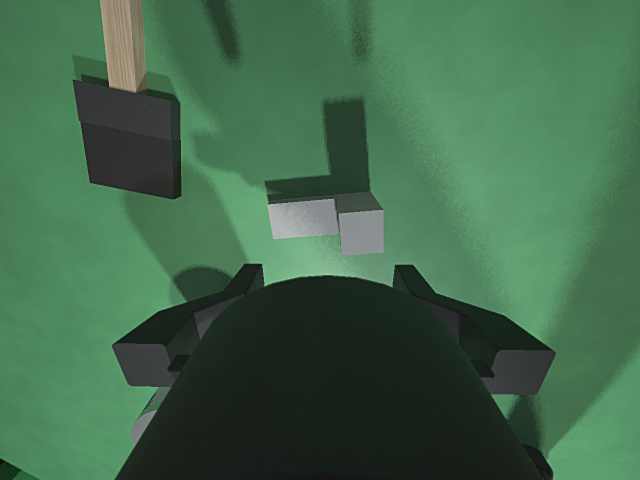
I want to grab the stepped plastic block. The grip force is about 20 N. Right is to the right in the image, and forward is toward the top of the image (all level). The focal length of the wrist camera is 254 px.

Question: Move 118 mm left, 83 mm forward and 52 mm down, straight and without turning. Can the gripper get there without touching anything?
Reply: Yes

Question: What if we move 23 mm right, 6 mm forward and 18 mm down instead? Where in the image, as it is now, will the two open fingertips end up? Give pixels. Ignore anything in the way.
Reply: (308, 249) and (427, 250)

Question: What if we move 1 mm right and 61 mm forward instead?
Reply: (254, 153) and (412, 152)

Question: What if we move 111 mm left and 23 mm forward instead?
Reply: (41, 231) and (173, 232)

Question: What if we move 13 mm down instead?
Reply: (268, 262) and (388, 263)

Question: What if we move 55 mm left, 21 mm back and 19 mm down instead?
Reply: (186, 285) and (293, 286)

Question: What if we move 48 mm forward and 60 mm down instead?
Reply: (278, 166) and (380, 165)

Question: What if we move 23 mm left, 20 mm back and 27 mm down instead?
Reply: (241, 279) and (345, 280)

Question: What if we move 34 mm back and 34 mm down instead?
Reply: (279, 291) and (376, 292)
